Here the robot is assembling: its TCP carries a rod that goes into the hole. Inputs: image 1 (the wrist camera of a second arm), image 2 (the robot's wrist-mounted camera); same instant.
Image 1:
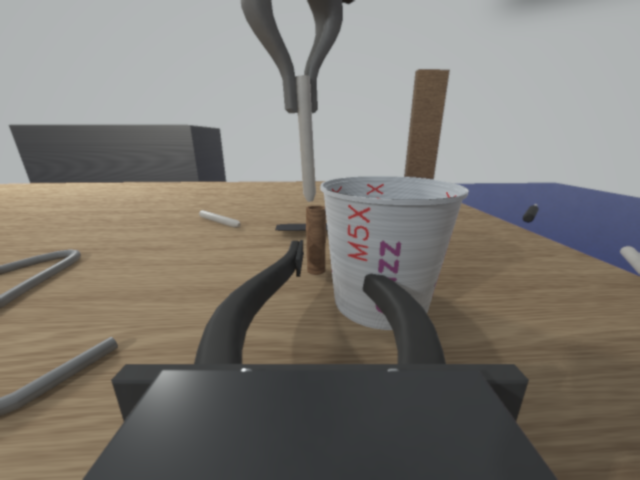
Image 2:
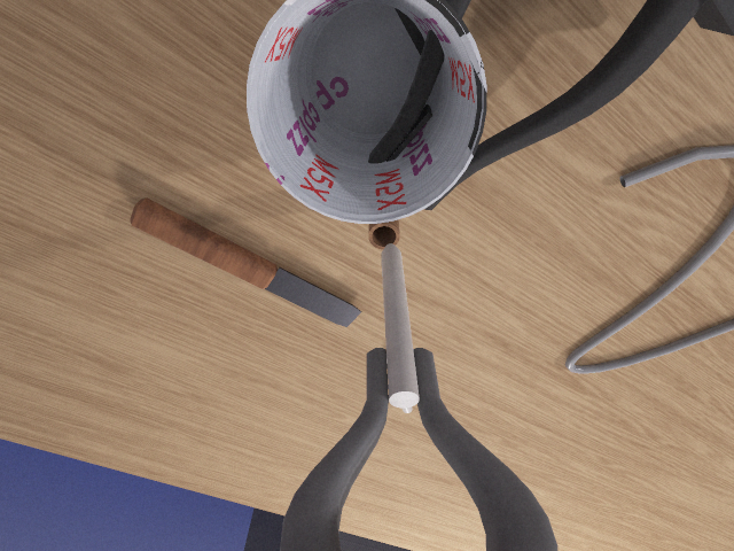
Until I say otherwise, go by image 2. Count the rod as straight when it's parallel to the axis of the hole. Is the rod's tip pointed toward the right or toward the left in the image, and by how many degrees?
Toward the left, 2°

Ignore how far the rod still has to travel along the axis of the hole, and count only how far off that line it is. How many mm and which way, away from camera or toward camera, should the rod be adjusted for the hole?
2.9 mm toward the camera.

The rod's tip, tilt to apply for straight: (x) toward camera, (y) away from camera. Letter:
y

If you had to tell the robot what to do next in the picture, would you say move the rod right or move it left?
I'd say move it left.

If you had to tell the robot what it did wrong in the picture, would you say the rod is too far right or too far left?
I'd say it's too far right.
